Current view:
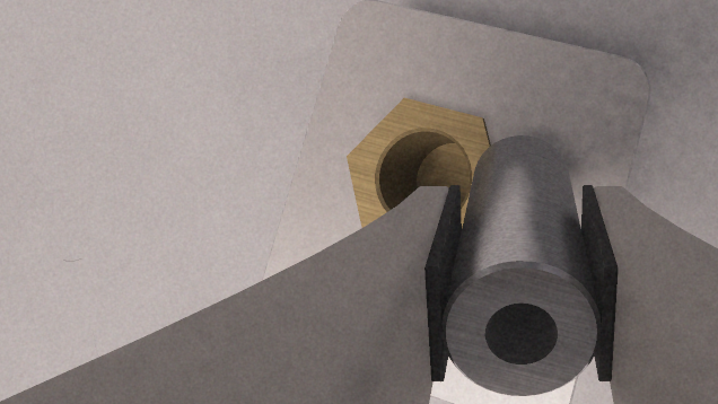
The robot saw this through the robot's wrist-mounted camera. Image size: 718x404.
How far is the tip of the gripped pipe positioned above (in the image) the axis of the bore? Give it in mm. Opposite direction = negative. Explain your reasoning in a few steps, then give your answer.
Leading end at (521, 181), bore at (422, 177)
Gap along the axis ≈ 5.5 mm
Pushed straight in, it lands at (524, 182)
Its miss has a component of 4.9 px toward the bottom of the picture
Scale that way ≈ 4.52 px/mm
Offset = 4.9 / 4.52 = 1.1 mm
Answer: -1.1
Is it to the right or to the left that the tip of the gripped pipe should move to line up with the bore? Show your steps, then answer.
Leading end at (521, 181), bore at (422, 177)
Gap along the axis ≈ 5.5 mm
Pushed straight in, it lands at (524, 182)
Its miss has a component of 102.0 px to the right
Scale that way ≈ 4.41 px/mm
Offset = 102.0 / 4.41 = 23.1 mm
Answer: left
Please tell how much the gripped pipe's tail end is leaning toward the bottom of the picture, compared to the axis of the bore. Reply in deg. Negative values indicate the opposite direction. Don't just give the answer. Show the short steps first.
Leading end at (521, 181)
50 mm back along its center line: (521, 331)
If it were straight, that would be at (465, 168)
The difference has a component of 165.9 px toward the bottom of the picture
At about 8.15 px/mm, that's 165.9 / 8.15 = 20.4 mm
Its tail end leans asin(20.4 / 50) = 24° that way, so its leading end points toward the top of the picture
Answer: 24
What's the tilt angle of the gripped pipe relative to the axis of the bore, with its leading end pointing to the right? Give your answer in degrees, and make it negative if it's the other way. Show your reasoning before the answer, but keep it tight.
Leading end at (521, 181)
50 mm back along its center line: (521, 331)
If it were straight, that would be at (465, 168)
The difference has a component of 50.0 px to the right
At about 7.9 px/mm, that's 50.0 / 7.9 = 6.3 mm
Its tail end leans asin(6.3 / 50) = 7° that way, so its leading end points to the left
Answer: -7
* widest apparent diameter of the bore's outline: 94 px
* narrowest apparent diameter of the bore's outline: 90 px
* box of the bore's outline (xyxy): [378, 131, 468, 224]
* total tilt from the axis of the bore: 25 degrees
